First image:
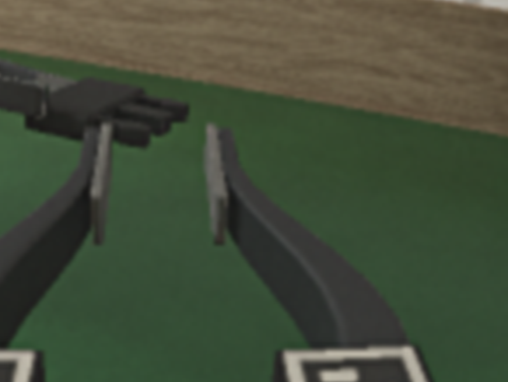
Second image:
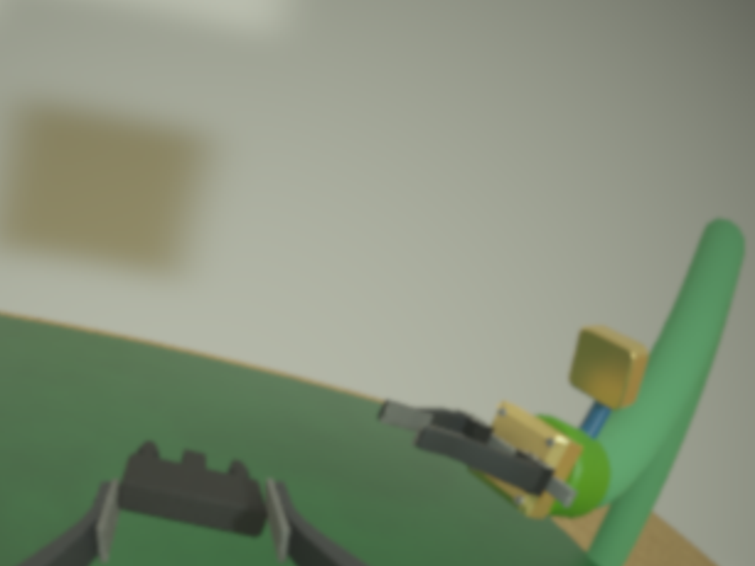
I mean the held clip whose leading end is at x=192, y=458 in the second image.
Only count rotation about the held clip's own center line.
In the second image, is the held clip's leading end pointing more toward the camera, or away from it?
Away
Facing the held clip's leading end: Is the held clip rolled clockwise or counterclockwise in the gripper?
Counterclockwise
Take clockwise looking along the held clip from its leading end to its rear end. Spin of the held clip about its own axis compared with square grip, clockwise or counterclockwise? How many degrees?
Counterclockwise, 13°
